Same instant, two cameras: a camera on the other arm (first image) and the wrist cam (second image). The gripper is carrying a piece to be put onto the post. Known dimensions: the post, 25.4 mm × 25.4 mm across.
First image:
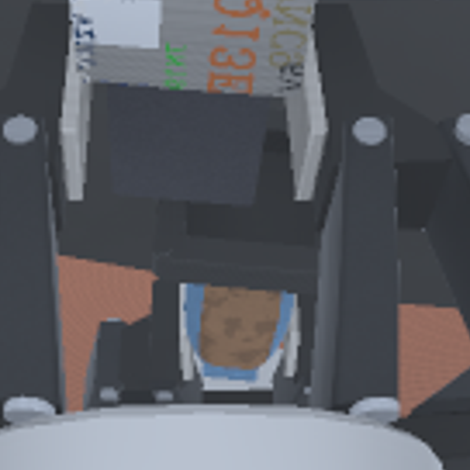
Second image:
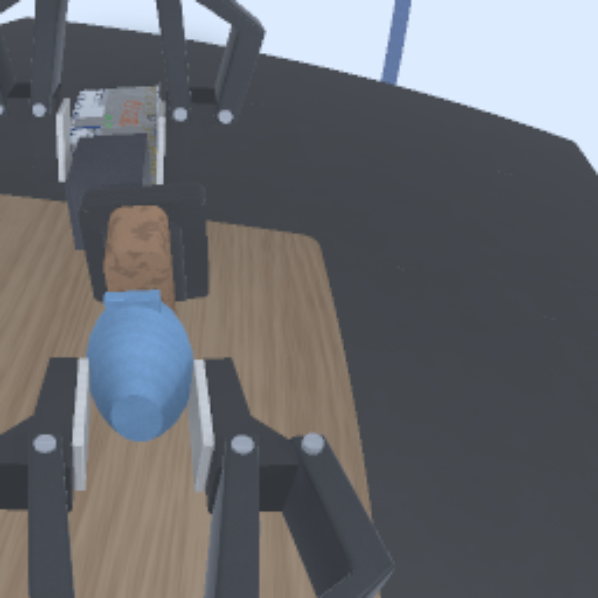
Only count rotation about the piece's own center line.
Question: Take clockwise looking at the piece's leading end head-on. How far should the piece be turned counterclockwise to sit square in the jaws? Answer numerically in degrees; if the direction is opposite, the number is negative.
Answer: 7
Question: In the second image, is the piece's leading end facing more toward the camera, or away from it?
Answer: Away
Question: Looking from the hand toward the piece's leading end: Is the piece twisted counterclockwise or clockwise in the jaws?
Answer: Counterclockwise
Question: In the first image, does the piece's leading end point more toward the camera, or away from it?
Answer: Toward
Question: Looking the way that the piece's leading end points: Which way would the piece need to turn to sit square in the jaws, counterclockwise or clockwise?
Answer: Clockwise
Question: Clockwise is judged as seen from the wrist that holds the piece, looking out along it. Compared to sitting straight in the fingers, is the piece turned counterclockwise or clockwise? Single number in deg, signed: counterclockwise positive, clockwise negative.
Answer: 7
